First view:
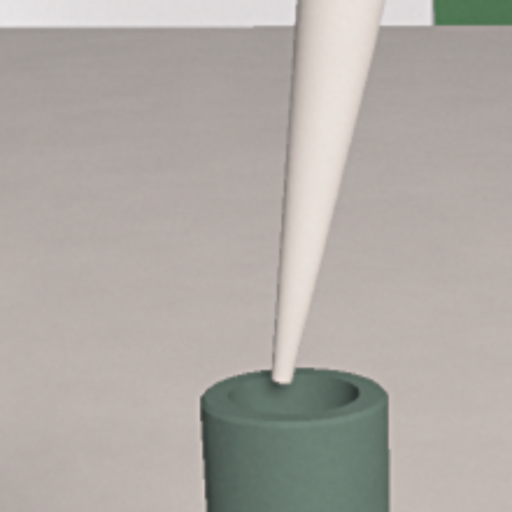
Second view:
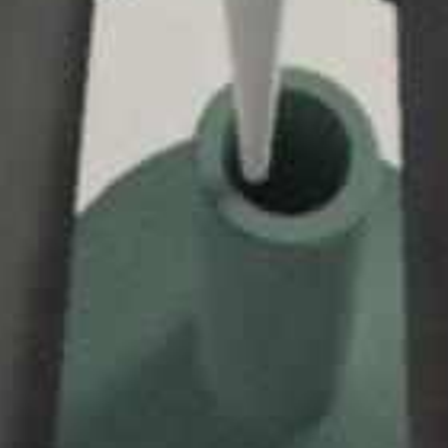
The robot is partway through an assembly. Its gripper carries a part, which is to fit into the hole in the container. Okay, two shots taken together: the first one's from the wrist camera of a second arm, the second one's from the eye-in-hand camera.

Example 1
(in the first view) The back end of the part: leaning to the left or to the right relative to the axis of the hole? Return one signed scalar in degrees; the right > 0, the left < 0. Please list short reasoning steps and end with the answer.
Leading end at (281, 379)
20 mm back along its center line: (317, 145)
If it were straight, that would be at (271, 138)
The difference has a component of 45.7 px to the right
At about 12.46 px/mm, that's 45.7 / 12.46 = 3.7 mm
Its back end leans asin(3.7 / 20) = 11° that way, so its leading end points to the left
So: 11

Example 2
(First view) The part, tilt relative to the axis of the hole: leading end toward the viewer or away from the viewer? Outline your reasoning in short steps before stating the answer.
If it were straight, the part would be seen about 73° from end-on
It's seen about 70° from end-on
Its back end leans 73 - 70 = 3° toward the viewer, so its leading end points away from the viewer
So: away

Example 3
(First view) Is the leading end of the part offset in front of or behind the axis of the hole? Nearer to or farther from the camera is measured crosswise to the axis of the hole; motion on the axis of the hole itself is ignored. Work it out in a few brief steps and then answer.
The first view: leading end at (281, 379), hole at (294, 393)
The second view: leading end at (254, 171), hole at (286, 150)
Let g be the gap along the axis, d the offset away from the first view's camera, and s the offset to the right in the first view
s ≈ -1.0 mm
In the first view it looks 1.2 mm out along the axis: 0.96 g + 0.3 d = 1.2
In the second view it looks -2.5 mm across the axis (right is positive): -0.91 d - 0.41 s = -2.5
Solving: g = 0.3 mm, d = 3.2 mm
So: behind
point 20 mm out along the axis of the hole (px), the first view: (285, 149)
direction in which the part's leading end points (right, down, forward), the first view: [-0.19, 0.87, 0.46]
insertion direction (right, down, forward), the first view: [0.00, 0.90, 0.44]
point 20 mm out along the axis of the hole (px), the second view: (294, 20)
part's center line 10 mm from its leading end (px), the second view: (255, 89)
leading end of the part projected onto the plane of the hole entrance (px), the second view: (254, 173)
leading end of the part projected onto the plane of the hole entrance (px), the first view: (281, 382)
